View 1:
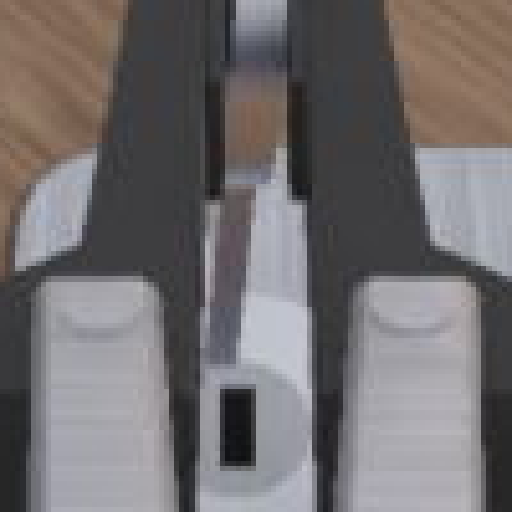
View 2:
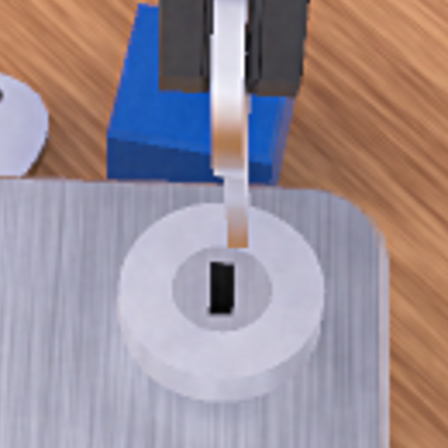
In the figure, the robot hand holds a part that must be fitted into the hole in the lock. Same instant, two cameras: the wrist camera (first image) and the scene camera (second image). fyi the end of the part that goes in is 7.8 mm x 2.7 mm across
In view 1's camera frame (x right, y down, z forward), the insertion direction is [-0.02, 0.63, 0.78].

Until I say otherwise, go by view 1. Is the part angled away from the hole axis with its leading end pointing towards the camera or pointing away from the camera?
Towards

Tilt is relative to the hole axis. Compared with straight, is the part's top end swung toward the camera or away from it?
The top end is swung away from the camera.

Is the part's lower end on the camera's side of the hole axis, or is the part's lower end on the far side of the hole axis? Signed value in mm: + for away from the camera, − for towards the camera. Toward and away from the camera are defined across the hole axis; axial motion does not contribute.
0.6

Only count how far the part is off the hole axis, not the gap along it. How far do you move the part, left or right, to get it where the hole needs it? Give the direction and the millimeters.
1.8 mm right

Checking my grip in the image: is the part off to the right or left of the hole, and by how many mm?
Left, 1.8 mm

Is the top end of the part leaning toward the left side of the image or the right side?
Right side

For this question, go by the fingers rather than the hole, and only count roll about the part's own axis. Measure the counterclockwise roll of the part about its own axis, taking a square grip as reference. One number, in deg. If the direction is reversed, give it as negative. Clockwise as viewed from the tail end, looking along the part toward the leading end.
0
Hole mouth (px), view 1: (237, 427)
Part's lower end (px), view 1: (218, 348)
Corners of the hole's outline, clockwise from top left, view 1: (219, 386), (254, 386), (255, 469), (219, 469)
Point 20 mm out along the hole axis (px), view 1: (239, 322)
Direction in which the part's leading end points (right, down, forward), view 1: [-0.07, 0.70, 0.71]
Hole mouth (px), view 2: (221, 288)
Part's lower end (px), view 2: (238, 237)
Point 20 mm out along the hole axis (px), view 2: (226, 209)
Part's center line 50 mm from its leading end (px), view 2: (230, 45)
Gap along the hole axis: 14.3 mm
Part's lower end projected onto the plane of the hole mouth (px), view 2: (234, 293)
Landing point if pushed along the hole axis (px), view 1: (218, 421)
